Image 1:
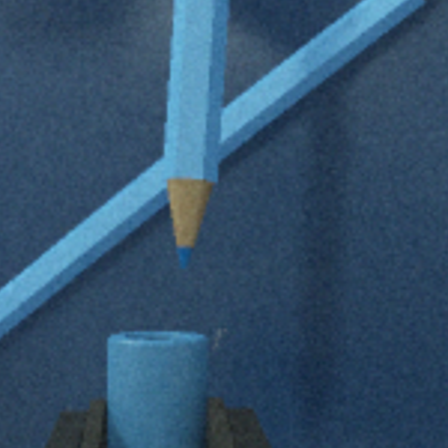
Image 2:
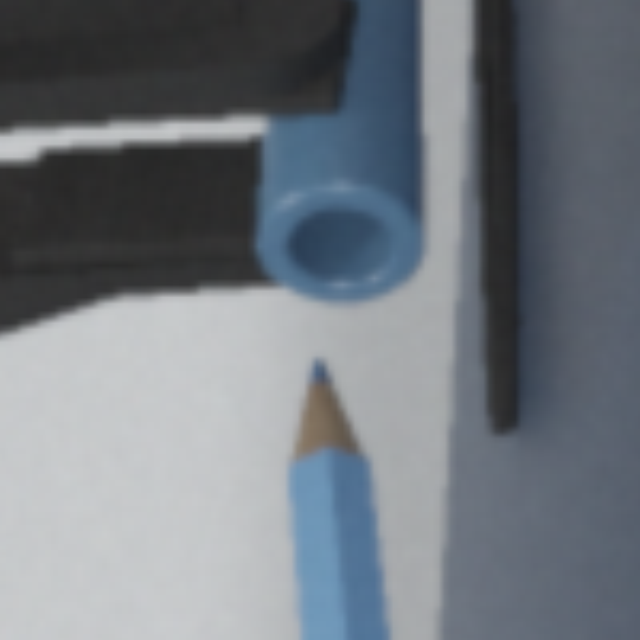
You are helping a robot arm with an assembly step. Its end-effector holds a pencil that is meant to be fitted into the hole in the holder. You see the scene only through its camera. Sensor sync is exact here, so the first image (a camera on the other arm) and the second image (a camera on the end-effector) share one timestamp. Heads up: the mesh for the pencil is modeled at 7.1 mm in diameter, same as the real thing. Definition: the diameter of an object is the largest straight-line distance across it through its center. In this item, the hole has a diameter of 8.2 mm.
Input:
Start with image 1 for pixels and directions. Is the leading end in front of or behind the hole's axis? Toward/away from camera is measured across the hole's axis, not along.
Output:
in front
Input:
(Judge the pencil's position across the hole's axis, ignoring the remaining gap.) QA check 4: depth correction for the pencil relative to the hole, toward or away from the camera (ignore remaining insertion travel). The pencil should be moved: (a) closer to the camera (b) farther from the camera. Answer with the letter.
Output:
b
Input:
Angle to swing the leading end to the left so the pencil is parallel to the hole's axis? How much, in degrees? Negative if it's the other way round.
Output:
-4
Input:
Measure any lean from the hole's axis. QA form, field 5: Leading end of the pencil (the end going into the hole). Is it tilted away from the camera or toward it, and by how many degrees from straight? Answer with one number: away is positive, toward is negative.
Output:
-5°
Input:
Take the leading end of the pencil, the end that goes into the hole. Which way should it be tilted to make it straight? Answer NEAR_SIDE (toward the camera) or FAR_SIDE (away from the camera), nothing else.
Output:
FAR_SIDE
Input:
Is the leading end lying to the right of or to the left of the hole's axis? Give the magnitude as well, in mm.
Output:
3.4 mm right
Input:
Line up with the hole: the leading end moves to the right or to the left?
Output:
left
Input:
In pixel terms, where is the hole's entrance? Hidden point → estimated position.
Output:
[157, 336]
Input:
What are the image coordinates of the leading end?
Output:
[183, 269]
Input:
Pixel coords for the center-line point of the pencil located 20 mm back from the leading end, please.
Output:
[194, 115]
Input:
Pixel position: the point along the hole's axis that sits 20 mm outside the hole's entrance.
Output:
[157, 182]
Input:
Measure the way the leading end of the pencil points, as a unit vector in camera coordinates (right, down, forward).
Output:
[-0.07, 1.00, 0.01]
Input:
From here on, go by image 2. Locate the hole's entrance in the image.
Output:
[341, 248]
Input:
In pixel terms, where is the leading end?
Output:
[318, 361]
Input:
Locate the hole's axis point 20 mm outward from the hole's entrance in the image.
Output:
[338, 438]
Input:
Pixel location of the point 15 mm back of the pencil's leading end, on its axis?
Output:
[333, 517]
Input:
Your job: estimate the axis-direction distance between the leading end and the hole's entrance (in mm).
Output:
8.8
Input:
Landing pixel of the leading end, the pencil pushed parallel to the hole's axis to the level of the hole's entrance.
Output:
[320, 281]
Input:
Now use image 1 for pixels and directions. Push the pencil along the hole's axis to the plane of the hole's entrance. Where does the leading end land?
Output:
[183, 338]
